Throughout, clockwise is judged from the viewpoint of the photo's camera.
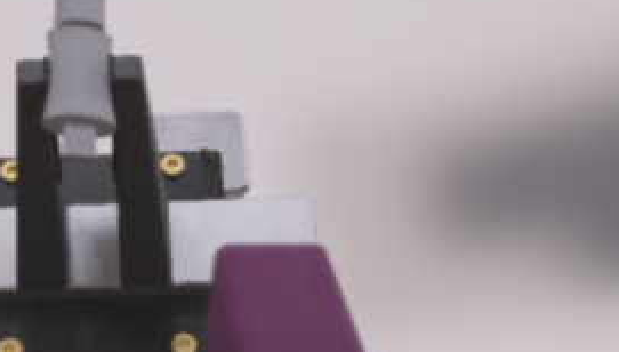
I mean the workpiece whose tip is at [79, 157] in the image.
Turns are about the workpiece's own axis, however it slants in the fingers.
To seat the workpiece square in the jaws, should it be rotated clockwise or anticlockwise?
anticlockwise
